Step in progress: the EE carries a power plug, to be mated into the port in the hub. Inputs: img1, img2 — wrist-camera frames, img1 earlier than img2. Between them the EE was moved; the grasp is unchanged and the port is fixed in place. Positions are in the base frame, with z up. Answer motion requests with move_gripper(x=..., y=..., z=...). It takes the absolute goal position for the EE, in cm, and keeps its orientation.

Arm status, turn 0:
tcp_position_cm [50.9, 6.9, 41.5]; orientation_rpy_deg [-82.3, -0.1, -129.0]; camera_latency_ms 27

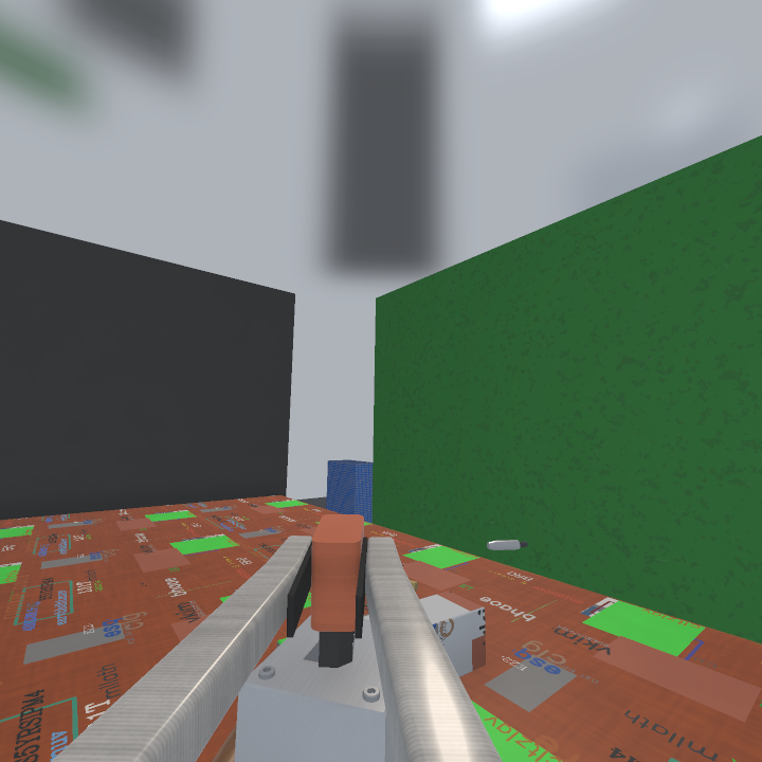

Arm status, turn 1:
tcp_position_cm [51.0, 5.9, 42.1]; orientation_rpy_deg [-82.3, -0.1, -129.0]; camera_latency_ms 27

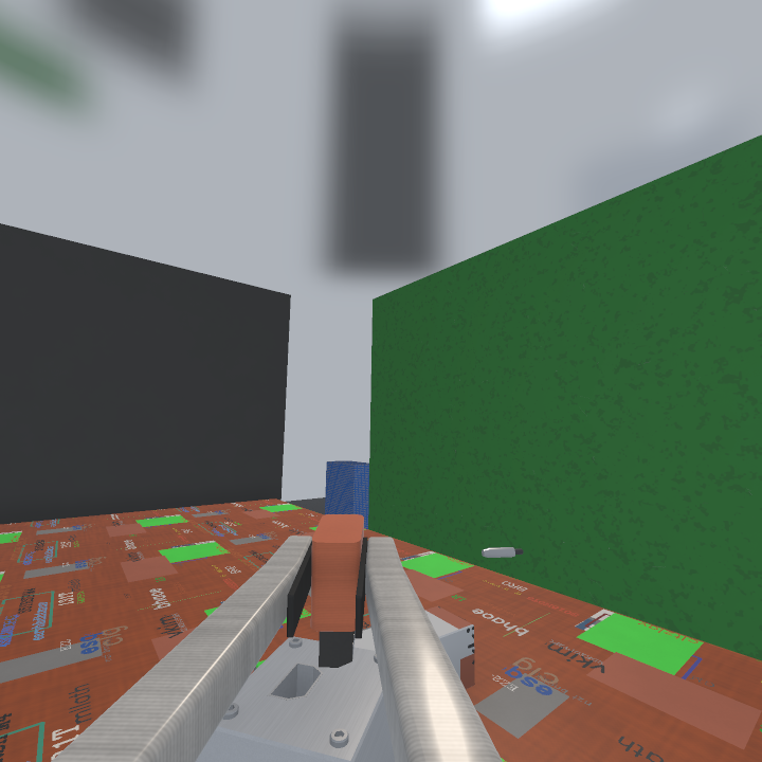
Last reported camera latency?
27 ms
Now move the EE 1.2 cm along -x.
move_gripper(x=49.8, y=5.9, z=42.1)
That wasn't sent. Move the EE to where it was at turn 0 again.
move_gripper(x=50.9, y=6.9, z=41.5)
